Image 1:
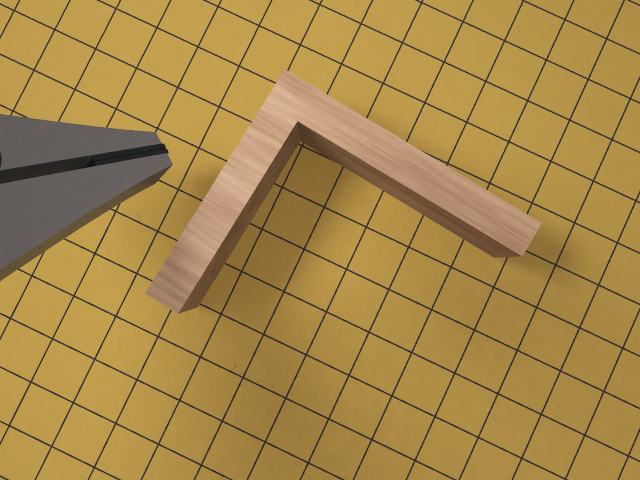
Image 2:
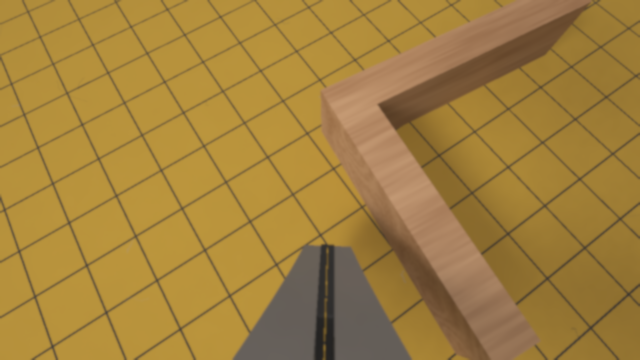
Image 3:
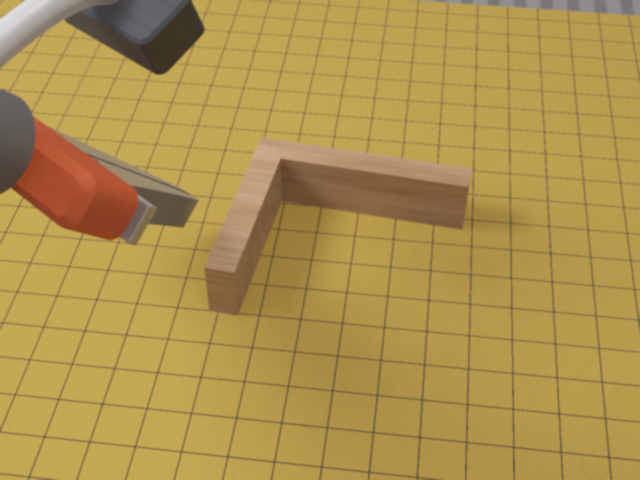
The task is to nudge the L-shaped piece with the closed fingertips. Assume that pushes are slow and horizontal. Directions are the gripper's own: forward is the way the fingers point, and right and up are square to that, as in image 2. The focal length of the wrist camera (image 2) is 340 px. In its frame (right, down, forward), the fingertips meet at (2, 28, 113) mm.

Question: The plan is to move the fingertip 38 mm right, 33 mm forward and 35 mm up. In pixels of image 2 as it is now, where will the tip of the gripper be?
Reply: (432, 137)

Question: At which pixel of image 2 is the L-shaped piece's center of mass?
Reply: (436, 131)

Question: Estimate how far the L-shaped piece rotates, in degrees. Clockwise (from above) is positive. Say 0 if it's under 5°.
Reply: 0
